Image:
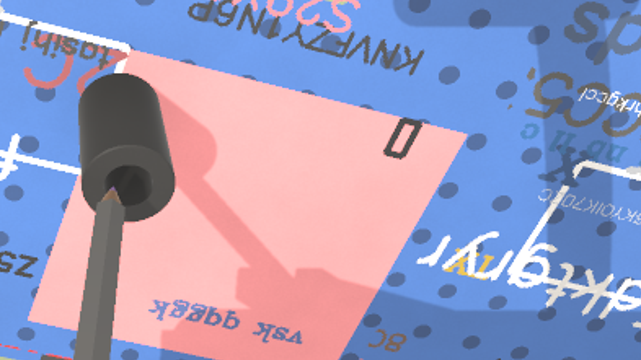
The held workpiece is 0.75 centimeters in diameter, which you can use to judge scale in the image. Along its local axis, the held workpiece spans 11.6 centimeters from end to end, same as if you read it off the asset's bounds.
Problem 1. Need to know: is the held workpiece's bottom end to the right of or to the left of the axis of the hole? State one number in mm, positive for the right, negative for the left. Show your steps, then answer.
Leading end at (113, 188), hole at (128, 185)
Gap along the axis ≈ 1.4 mm
Pushed straight in, it lands at (112, 184)
Its miss has a component of 15.7 px to the left
Scale that way ≈ 4.16 px/mm
Offset = 15.7 / 4.16 = 3.8 mm
=> -3.8
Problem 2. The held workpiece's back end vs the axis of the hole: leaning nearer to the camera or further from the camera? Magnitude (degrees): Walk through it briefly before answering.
Leading end at (113, 188)
50 mm back along its center line: (93, 344)
If it were straight, that would be at (128, 346)
The difference has a component of 3.4 px nearer to the camera
At about 3.97 px/mm, that's 3.4 / 3.97 = 0.9 mm
Its back end leans asin(0.9 / 50) = 1° that way, so its leading end points further from the camera
=> nearer, 1°
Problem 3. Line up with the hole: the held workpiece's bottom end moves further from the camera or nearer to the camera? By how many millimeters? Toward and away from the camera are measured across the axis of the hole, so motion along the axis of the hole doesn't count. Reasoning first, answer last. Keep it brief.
Leading end at (113, 188), hole at (128, 185)
Gap along the axis ≈ 1.4 mm
Pushed straight in, it lands at (112, 184)
Its miss has a component of 2.5 px nearer to the camera
Scale that way ≈ 3.42 px/mm
Offset = 2.5 / 3.42 = 0.7 mm
=> further, 0.7 mm
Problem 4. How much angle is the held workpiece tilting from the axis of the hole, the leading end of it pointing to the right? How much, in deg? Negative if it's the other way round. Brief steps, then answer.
Leading end at (113, 188)
50 mm back along its center line: (93, 344)
If it were straight, that would be at (128, 346)
The difference has a component of 35.2 px to the left
At about 5.35 px/mm, that's 35.2 / 5.35 = 6.6 mm
Its back end leans asin(6.6 / 50) = 8° that way, so its leading end points to the right
=> 8
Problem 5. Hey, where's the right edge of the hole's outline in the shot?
(153, 183)
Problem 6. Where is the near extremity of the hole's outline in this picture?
(126, 165)
